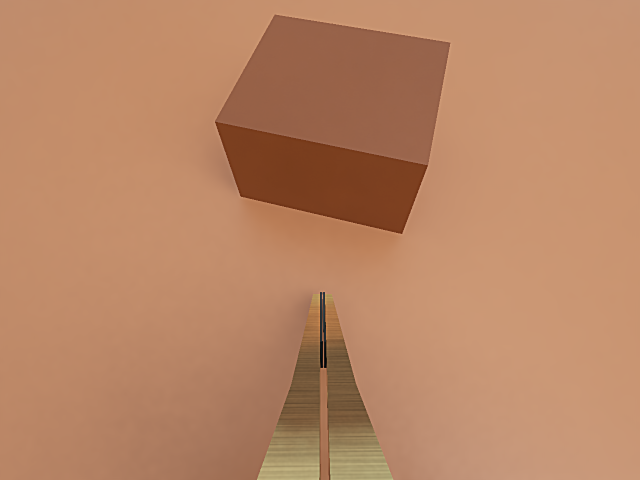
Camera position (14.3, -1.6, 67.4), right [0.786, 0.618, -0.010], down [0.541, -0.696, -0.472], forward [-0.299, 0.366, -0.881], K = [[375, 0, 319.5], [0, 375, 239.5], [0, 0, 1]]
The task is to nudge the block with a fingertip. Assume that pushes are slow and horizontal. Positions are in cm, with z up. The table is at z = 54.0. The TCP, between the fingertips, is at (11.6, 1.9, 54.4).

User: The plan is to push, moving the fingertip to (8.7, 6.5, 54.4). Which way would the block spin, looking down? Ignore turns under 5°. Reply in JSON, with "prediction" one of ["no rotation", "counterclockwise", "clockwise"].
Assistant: {"prediction": "no rotation"}

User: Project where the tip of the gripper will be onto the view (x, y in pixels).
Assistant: (336, 182)

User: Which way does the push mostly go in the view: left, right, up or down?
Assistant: up

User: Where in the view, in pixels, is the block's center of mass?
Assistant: (338, 124)

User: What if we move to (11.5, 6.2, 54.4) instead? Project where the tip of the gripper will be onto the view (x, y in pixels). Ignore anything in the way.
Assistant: (387, 220)

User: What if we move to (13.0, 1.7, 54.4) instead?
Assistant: (352, 331)
